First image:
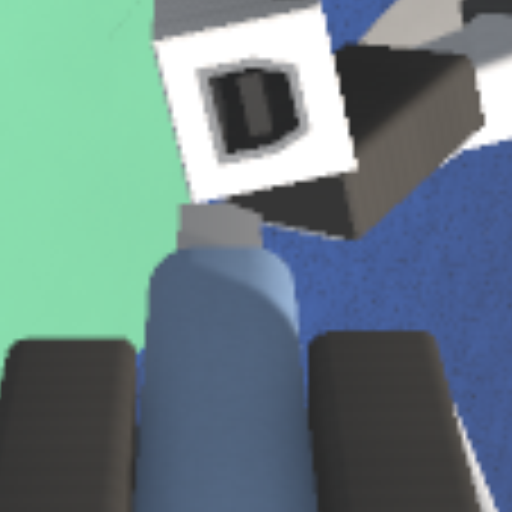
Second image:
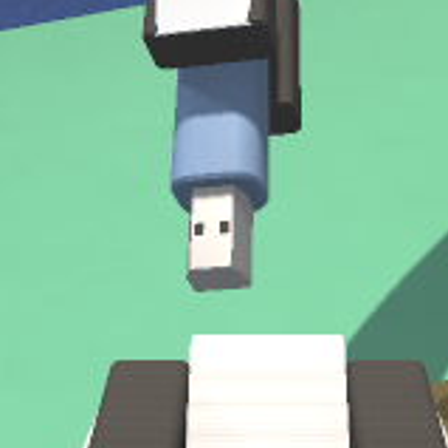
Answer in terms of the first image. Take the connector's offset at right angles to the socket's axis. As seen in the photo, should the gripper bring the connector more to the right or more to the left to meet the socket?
It should bring it more to the right.

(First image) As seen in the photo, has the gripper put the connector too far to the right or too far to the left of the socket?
It has put it too far to the left.

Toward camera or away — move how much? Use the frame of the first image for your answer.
7 mm toward the camera.

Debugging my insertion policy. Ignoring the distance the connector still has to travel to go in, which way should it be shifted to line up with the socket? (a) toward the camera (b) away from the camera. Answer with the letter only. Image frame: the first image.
a

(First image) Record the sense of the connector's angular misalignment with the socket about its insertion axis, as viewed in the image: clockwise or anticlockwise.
clockwise
